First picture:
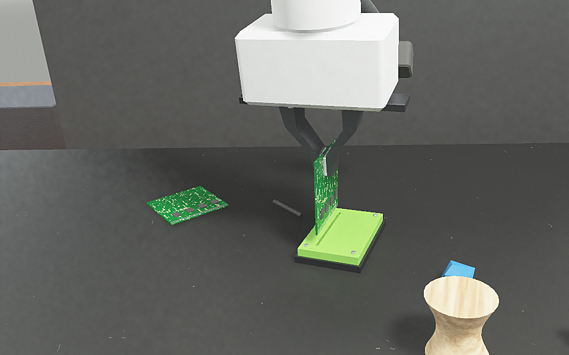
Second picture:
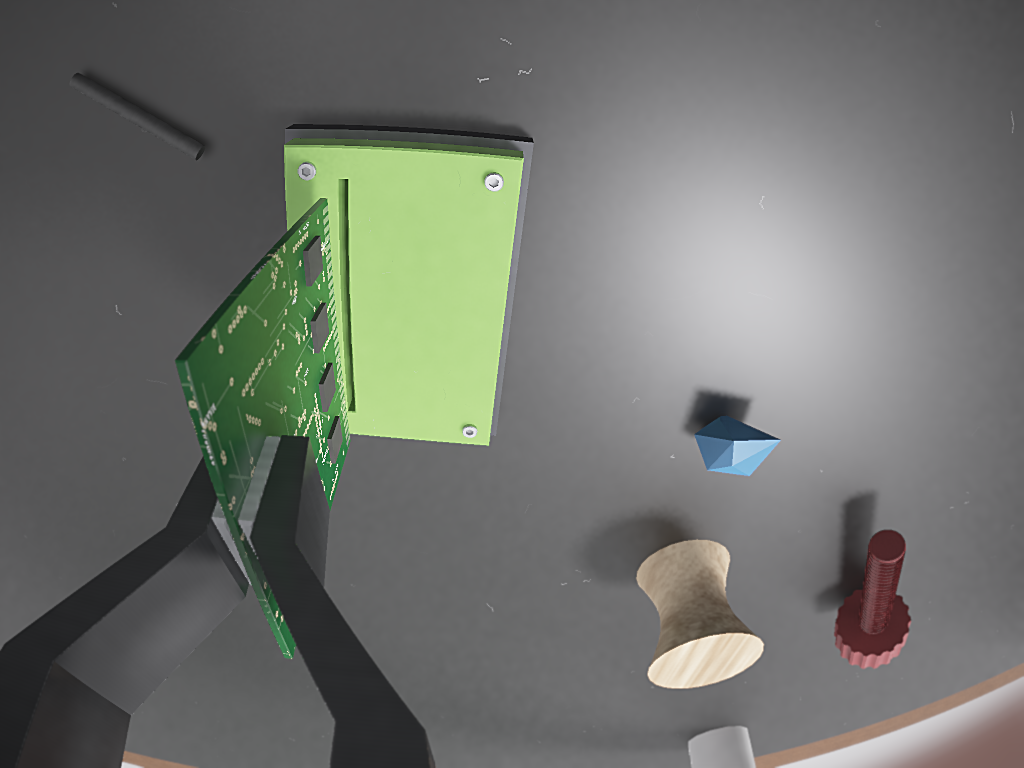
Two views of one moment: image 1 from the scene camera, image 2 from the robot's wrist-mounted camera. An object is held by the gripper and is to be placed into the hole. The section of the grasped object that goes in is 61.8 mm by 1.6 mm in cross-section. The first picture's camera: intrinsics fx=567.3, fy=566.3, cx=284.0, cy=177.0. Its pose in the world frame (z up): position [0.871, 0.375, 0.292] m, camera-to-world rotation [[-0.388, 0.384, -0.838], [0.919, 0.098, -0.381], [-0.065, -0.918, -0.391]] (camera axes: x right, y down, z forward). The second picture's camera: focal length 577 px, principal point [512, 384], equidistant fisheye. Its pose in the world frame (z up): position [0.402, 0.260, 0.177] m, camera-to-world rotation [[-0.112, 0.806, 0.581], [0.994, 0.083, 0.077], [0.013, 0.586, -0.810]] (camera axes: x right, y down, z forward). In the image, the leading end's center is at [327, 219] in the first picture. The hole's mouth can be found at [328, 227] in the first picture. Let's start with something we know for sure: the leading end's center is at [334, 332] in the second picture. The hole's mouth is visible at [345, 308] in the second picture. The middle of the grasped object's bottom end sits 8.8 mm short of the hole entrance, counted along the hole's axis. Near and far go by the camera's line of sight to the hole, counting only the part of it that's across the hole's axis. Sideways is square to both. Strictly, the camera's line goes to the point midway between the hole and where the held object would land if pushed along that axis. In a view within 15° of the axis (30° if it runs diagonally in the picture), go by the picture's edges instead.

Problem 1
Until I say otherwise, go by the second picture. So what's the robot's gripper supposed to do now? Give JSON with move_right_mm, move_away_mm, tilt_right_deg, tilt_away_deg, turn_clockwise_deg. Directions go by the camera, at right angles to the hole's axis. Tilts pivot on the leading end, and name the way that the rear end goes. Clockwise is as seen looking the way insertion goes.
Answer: {"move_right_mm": -0.1, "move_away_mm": -1.5, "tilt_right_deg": 0, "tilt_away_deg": 2, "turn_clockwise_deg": 3}
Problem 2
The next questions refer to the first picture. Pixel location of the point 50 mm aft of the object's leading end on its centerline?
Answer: [326, 163]
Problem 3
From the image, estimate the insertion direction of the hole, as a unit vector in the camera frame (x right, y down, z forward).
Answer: [0.06, 0.92, 0.39]
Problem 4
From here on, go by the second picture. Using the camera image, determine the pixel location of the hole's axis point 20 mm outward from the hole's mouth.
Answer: [323, 354]
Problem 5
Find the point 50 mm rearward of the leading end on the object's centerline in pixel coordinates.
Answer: [265, 489]
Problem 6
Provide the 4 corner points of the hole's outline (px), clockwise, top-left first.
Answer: [338, 181], [347, 182], [355, 410], [347, 409]
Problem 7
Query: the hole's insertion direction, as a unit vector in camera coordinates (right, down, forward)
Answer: [-0.01, -0.59, 0.81]
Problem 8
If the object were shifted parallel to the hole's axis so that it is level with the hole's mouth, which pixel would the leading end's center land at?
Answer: [343, 313]
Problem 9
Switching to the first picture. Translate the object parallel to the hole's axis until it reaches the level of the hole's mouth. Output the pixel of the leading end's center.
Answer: [327, 228]
